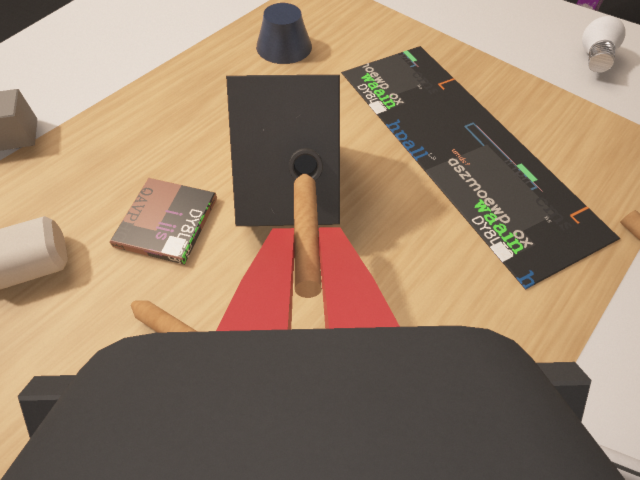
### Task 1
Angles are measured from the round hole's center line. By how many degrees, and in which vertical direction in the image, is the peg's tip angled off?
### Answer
29° up

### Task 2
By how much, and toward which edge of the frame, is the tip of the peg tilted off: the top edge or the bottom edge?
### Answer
29° toward the top edge

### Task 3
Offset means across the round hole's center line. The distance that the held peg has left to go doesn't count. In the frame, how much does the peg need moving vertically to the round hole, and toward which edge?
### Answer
3.8 mm, toward the top edge

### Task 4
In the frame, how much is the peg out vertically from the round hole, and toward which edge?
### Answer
3.8 mm, toward the bottom edge
